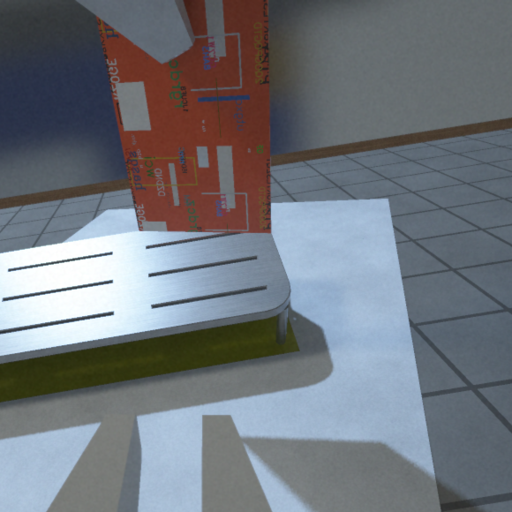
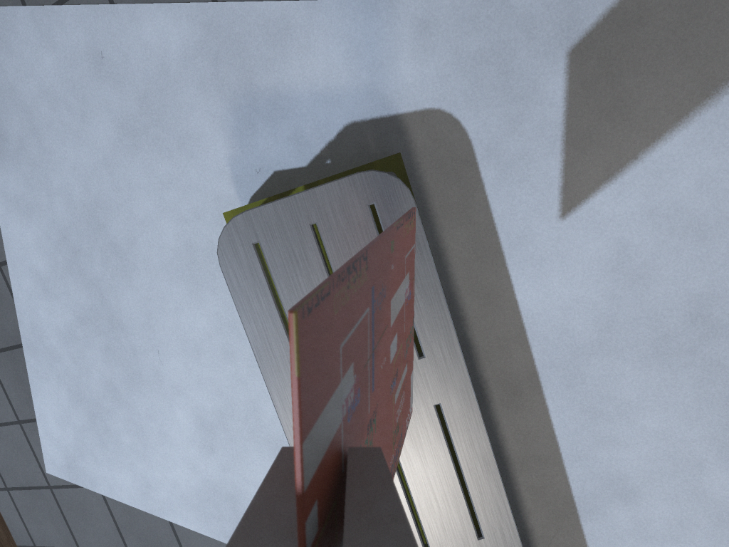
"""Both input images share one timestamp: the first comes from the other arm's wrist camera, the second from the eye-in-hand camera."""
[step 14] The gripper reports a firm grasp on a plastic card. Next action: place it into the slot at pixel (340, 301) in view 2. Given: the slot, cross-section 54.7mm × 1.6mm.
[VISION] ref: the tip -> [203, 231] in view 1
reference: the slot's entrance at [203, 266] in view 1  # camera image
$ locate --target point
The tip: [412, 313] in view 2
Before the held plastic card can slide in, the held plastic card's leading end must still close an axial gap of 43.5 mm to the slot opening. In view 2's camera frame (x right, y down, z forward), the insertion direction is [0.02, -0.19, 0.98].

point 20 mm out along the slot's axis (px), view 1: [199, 237]
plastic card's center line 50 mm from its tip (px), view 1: [189, 106]
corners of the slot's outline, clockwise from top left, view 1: [150, 273], [255, 256], [255, 258], [150, 276]
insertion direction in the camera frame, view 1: [0.10, 0.68, 0.73]
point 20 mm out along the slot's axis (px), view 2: [336, 316]
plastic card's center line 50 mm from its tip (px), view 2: [373, 403]
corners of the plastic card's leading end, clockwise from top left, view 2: [412, 213], [416, 213], [412, 406], [409, 406]
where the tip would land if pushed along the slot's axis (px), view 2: [402, 280]
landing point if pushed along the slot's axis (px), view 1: [210, 299]
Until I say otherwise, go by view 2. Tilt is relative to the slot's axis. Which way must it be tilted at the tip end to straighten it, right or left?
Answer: left
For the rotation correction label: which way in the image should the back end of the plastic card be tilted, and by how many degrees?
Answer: Right, 11.9°
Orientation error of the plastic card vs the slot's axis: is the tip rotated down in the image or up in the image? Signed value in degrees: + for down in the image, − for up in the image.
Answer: -2.9
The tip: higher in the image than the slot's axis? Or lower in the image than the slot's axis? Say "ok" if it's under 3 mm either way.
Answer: higher
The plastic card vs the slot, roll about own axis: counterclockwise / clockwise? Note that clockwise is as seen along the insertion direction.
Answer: clockwise
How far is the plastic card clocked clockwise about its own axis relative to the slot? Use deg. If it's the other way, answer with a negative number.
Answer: 18.4
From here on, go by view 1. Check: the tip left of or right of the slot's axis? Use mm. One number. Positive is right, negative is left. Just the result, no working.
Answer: 1.7
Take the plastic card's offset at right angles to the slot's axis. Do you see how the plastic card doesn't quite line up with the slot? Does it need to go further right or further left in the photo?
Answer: It needs to go further left.
